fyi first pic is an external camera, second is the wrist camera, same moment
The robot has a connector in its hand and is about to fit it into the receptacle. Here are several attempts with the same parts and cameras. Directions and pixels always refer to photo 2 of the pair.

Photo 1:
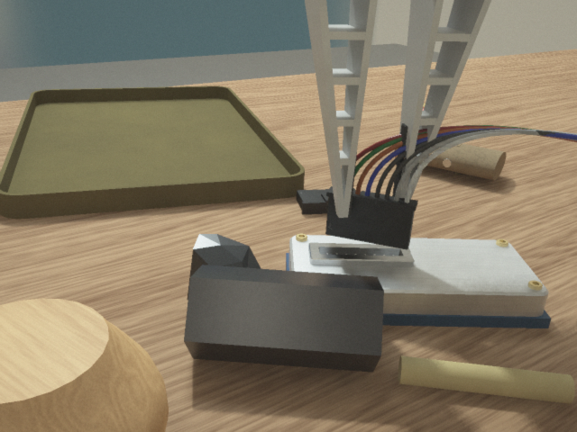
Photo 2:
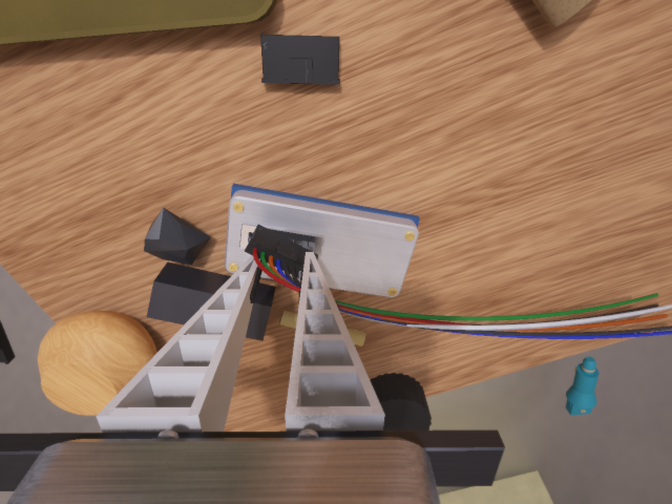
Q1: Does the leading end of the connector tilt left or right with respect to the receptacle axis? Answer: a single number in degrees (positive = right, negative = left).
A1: 0.0
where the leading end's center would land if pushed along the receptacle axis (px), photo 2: (286, 240)
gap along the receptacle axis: 4.9 mm

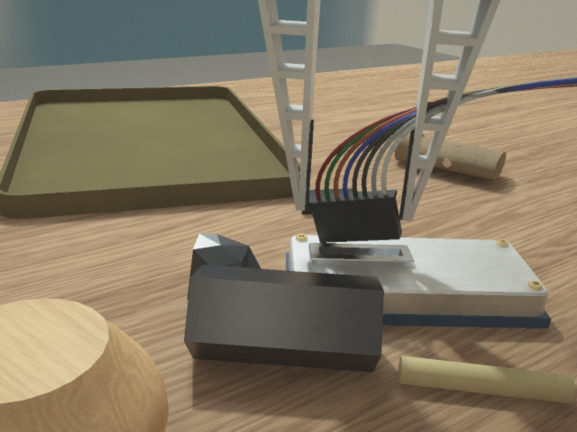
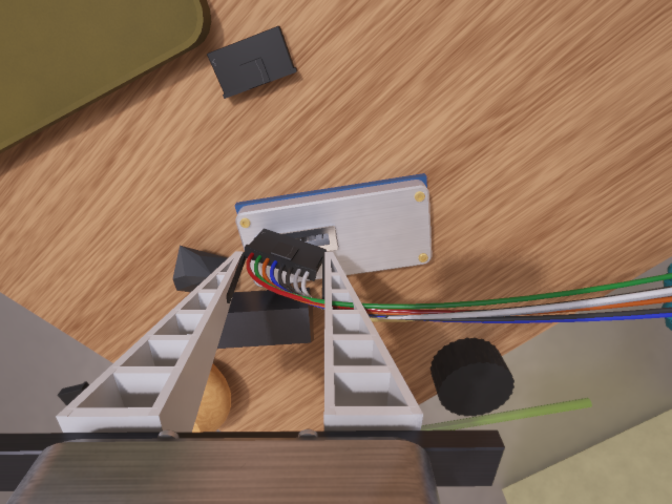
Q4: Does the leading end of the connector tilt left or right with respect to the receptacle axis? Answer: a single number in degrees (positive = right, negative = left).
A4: 15.5
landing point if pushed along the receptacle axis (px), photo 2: (294, 239)
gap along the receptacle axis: 5.2 mm

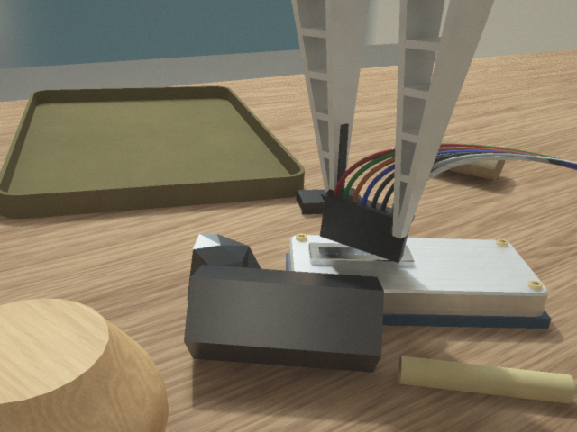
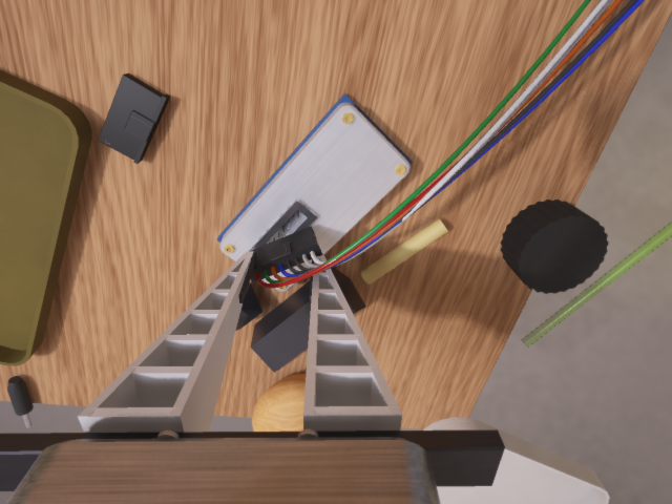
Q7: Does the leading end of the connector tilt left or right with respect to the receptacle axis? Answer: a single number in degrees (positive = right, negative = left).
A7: -6.9
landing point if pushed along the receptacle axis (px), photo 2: (282, 240)
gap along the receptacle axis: 3.6 mm

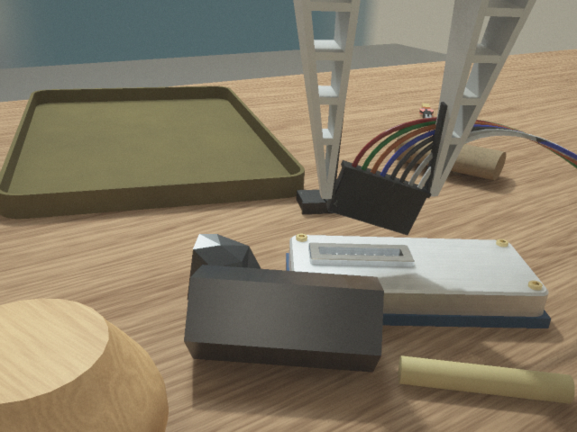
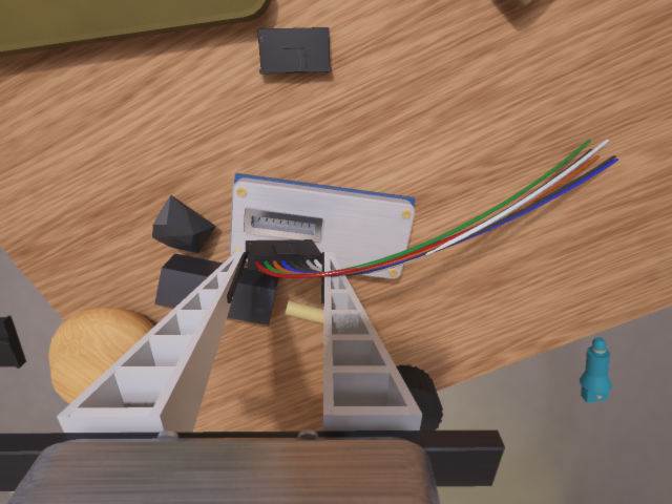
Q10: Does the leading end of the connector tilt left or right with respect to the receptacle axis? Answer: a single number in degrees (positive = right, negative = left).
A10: -17.1
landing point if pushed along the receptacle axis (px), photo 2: (282, 234)
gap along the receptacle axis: 17.7 mm
